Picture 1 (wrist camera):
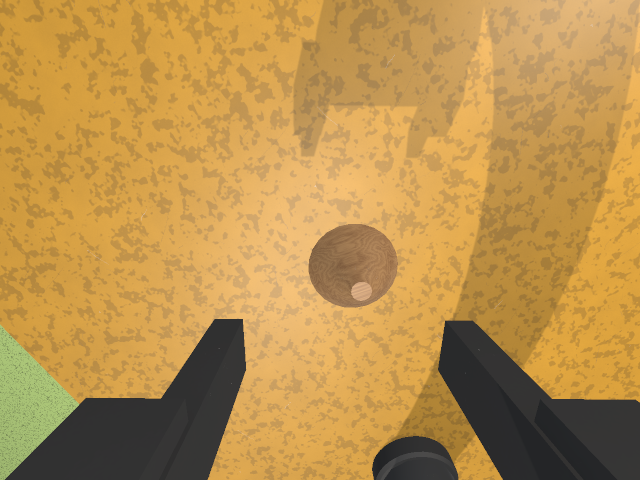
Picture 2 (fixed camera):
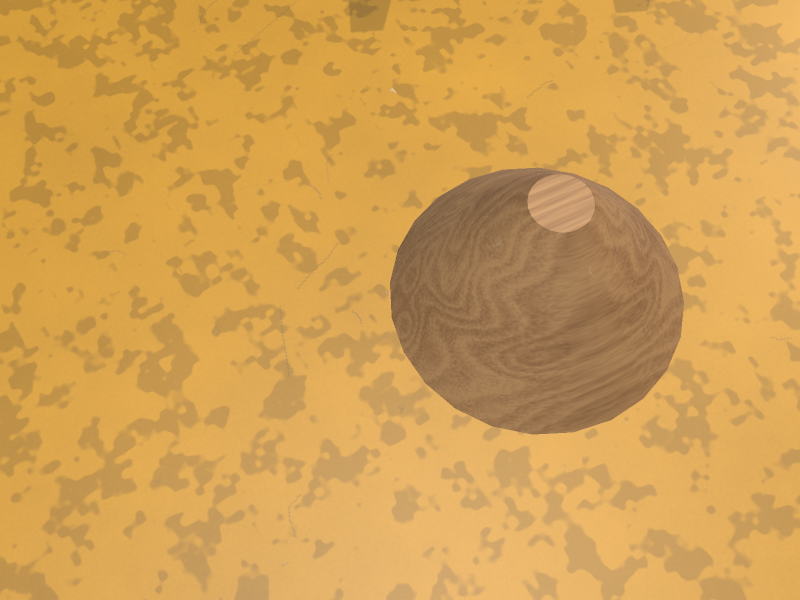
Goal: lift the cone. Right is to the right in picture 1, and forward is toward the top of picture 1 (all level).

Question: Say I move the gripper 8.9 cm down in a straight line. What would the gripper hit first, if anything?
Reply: Nothing
